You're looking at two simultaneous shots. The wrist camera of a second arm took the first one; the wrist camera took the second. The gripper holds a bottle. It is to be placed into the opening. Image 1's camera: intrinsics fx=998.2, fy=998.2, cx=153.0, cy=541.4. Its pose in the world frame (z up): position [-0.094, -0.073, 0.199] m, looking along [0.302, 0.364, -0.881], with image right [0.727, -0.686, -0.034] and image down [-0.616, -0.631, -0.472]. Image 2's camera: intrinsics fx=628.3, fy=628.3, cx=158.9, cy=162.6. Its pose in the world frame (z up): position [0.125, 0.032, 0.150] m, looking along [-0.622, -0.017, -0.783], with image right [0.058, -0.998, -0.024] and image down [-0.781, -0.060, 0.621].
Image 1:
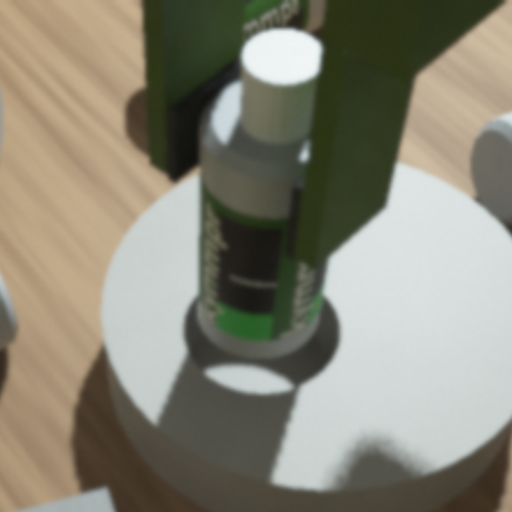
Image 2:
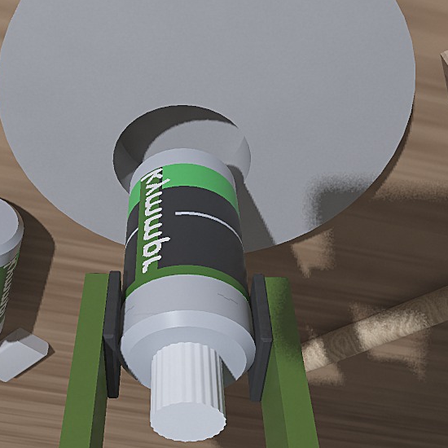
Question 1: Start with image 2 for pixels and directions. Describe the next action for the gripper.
It's lined up and straight, so slide it straight in.
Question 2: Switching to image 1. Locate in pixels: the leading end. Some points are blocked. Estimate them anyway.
[257, 316]
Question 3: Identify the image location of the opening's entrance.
[261, 328]
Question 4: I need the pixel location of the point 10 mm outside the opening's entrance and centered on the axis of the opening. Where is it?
[264, 298]
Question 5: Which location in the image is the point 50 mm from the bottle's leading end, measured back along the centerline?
[276, 128]
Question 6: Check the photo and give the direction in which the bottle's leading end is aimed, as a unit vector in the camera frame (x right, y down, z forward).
[0.03, 0.46, 0.89]
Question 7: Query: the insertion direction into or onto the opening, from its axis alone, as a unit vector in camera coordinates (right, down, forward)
[0.03, 0.47, 0.88]
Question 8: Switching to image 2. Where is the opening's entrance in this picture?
[181, 162]
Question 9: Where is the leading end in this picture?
[182, 185]
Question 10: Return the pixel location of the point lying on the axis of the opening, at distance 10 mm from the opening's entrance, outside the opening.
[181, 187]
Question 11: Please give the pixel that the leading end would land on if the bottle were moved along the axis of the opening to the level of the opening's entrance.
[182, 169]
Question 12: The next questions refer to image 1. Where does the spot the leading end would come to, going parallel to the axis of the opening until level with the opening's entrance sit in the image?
[255, 335]
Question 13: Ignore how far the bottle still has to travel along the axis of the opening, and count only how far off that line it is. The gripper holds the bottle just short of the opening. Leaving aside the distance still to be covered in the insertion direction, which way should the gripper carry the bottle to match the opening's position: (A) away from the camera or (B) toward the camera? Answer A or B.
A
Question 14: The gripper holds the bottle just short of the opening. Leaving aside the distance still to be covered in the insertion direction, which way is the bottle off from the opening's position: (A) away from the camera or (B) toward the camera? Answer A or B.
B
